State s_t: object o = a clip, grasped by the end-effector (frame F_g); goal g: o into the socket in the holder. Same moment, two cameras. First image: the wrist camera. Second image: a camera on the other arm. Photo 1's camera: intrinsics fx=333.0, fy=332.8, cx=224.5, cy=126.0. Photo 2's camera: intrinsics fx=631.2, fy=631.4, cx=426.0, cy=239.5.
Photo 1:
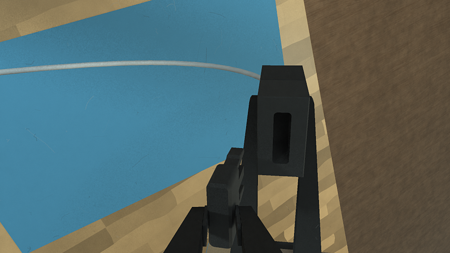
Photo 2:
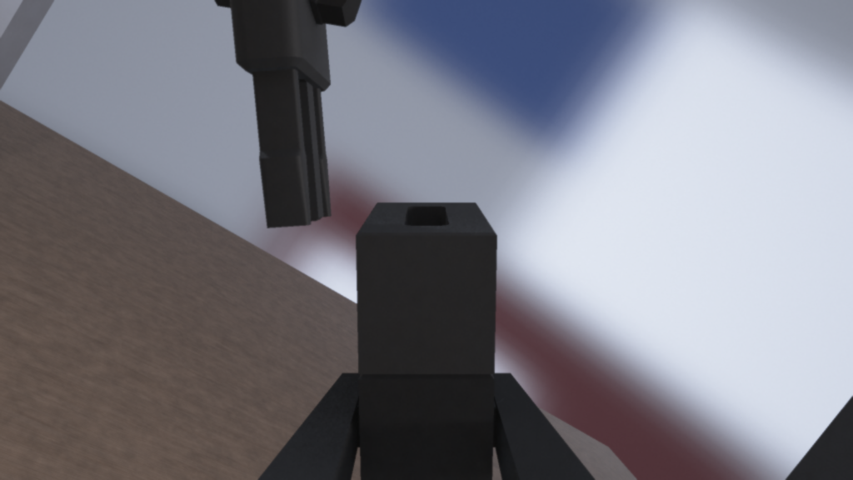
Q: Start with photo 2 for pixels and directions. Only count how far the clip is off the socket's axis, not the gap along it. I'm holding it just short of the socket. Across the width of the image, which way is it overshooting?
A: To the left.
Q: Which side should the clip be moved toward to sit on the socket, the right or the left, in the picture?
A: right
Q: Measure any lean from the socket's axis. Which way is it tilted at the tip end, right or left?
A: right
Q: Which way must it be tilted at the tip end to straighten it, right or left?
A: left
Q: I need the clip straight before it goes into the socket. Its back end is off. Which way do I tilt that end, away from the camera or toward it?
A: Toward the camera.
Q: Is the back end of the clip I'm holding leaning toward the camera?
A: No.
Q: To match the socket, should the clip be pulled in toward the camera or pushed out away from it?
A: Pushed out
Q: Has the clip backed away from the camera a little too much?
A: No
